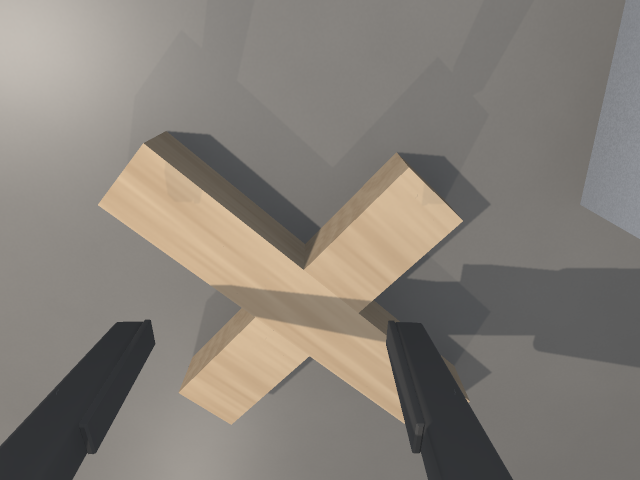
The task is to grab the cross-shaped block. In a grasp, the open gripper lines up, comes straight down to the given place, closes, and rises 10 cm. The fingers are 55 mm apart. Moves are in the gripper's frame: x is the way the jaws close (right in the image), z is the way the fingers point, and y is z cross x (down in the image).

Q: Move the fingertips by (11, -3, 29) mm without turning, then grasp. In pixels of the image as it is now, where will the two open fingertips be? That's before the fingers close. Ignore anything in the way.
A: (223, 261) and (407, 262)

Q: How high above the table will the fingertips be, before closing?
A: 6 mm

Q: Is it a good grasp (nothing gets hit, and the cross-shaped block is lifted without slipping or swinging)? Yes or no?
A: No
